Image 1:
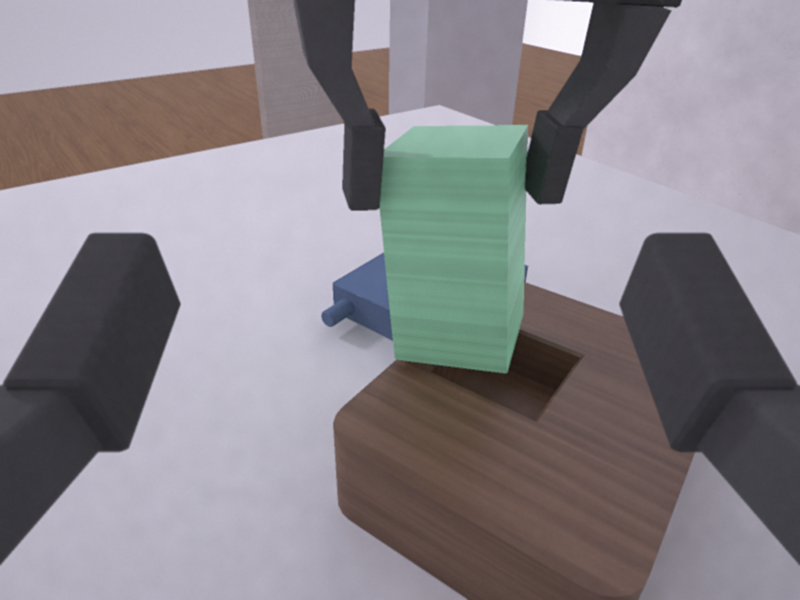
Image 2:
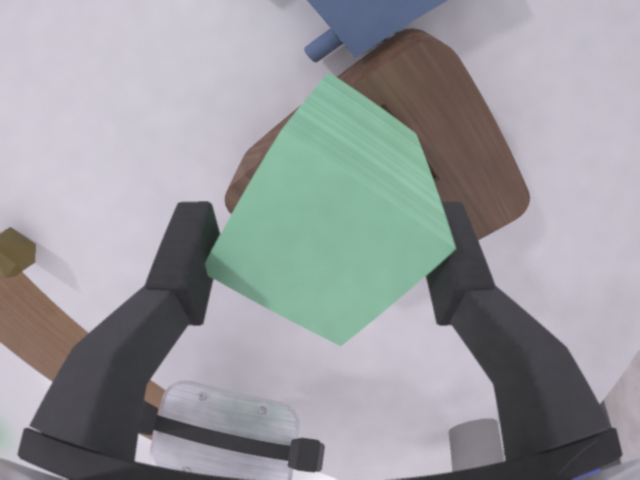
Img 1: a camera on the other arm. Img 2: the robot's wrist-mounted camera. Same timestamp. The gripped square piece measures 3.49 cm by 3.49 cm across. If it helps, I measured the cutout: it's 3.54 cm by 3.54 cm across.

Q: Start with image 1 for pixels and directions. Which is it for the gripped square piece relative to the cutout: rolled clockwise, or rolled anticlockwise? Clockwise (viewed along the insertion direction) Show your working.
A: Across its tip, its midline runs from (411, 330) to (515, 341)
Matched to the cutout, that would run from (418, 322) to (510, 349)
So it's rolled about 17° anticlockwise
So: Anticlockwise
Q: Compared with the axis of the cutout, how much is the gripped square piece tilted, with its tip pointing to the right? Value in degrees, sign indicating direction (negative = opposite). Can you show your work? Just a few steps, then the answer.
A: Tip at (462, 335)
50 mm back along its center line: (457, 188)
If it were straight, that would be at (476, 193)
The difference has a component of 20.5 px to the left
At about 3.53 px/mm, that's 20.5 / 3.53 = 5.8 mm
Its back end leans asin(5.8 / 50) = 7° that way, so its tip points to the right
So: +7
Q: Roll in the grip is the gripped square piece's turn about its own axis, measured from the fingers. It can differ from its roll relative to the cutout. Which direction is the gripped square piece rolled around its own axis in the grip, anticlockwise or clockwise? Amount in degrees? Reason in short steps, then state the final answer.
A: Across its tip, its midline runs from (411, 330) to (515, 341)
Square in the fingers, that would run from (410, 346) to (511, 325)
So it's rolled about 33° clockwise
So: Clockwise, 33 degrees
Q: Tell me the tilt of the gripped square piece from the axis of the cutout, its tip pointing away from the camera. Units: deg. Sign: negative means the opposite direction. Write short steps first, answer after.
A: If it were straight, the gripped square piece would be seen about 53° from end-on
It's seen about 58° from end-on
Its back end leans 58 - 53 = 5° further from the camera, so its tip points nearer to the camera
So: -5
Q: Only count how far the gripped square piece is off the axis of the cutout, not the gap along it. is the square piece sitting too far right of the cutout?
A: no
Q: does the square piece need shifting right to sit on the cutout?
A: yes
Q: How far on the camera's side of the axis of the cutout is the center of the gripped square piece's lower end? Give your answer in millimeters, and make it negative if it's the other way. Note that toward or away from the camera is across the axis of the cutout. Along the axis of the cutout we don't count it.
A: -6.4
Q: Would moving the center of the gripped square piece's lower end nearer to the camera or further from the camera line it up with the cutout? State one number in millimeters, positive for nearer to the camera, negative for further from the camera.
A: +6.4
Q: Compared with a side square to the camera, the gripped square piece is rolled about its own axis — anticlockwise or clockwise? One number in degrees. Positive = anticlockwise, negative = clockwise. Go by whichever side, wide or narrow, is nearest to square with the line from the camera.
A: -14
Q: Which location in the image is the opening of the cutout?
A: (507, 362)
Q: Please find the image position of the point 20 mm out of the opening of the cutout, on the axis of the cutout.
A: (515, 310)
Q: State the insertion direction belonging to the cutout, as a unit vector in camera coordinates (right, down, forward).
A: [-0.02, 0.83, 0.56]
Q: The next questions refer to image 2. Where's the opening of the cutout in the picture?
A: (372, 170)
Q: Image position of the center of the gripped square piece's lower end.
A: (343, 142)
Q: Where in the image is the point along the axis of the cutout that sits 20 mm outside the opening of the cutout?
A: (376, 202)
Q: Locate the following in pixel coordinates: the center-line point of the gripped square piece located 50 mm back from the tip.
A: (326, 221)
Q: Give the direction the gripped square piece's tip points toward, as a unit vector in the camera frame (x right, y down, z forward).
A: [0.13, -0.58, 0.81]
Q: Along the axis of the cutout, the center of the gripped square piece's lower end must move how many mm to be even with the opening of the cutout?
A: 3.2 mm
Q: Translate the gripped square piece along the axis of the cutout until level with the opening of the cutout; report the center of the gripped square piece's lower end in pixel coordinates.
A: (343, 138)
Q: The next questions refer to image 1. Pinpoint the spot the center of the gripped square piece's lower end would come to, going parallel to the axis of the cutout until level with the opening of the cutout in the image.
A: (461, 343)
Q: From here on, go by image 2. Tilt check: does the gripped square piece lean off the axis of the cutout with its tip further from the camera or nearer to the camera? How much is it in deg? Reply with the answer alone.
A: Further, 7 degrees
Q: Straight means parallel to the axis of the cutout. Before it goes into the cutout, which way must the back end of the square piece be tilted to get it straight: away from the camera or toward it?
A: The back end must be tilted 7° away from the camera.
